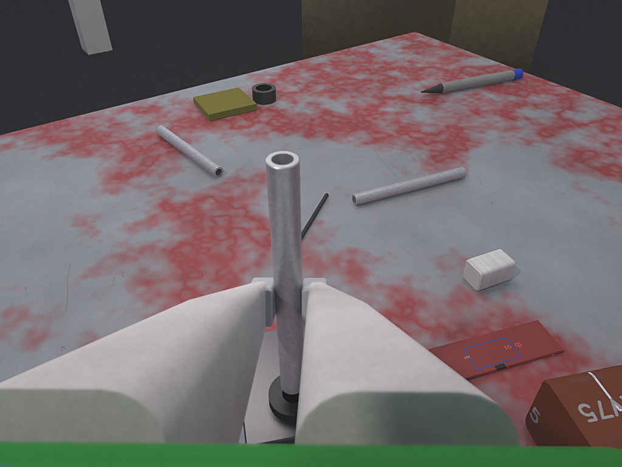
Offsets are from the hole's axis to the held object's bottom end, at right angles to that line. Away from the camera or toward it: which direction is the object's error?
Toward the camera.
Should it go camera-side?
No.
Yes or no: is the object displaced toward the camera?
Yes
